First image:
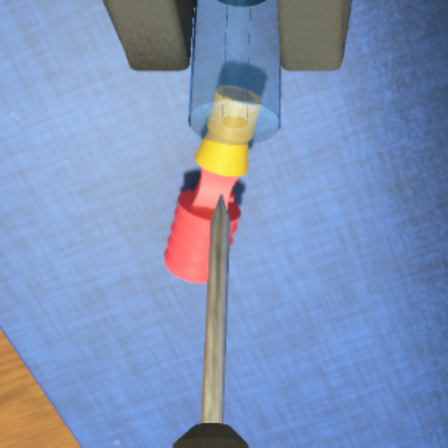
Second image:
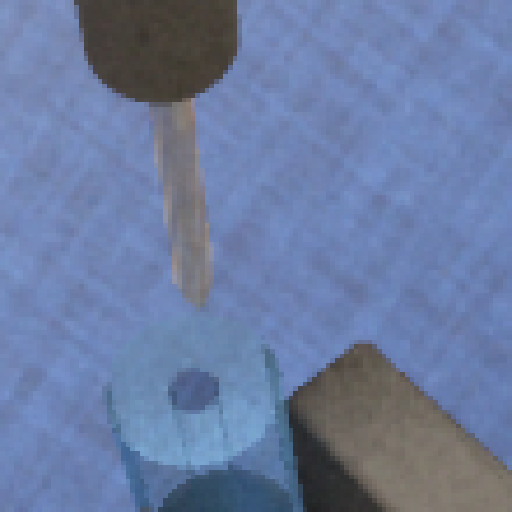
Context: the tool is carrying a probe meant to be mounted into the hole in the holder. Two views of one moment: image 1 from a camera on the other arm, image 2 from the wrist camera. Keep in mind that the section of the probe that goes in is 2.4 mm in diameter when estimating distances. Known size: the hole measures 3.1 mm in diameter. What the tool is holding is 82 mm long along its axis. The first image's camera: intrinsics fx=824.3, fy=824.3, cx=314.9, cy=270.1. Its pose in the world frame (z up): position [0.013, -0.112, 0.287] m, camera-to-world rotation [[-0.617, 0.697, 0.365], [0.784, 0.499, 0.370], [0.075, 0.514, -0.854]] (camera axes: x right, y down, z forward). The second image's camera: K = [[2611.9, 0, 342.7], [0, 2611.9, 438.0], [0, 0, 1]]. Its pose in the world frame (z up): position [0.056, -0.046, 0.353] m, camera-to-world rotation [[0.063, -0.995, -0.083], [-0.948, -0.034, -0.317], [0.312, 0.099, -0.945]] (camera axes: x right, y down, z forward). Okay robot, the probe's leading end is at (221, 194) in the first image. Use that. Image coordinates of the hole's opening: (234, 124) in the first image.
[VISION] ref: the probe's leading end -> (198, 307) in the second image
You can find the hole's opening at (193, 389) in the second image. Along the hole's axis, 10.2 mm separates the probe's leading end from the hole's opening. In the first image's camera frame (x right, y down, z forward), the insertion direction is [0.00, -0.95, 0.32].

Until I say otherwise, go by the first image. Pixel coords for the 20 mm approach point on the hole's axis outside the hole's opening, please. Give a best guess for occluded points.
(229, 274)
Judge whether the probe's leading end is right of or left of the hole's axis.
Left
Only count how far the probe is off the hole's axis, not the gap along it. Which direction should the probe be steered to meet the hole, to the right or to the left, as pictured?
It should be steered to the right.
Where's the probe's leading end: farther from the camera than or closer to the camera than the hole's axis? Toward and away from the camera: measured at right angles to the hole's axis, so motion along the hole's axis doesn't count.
Closer
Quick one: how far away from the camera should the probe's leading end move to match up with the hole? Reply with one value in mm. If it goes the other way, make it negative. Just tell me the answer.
0.8
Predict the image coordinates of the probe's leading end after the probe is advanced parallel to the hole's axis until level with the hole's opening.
(224, 120)
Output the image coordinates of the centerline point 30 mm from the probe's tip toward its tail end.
(211, 441)
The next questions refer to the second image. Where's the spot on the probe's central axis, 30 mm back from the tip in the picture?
(162, 42)
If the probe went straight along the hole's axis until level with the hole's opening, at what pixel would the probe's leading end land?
(216, 387)
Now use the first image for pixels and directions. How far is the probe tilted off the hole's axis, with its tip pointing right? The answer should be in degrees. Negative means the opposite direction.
0
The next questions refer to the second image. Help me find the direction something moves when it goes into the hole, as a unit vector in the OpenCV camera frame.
[0.06, 0.48, 0.88]
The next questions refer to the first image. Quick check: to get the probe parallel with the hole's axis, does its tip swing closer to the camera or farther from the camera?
Closer
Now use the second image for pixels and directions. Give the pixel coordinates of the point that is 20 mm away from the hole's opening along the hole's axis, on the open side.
(154, 221)
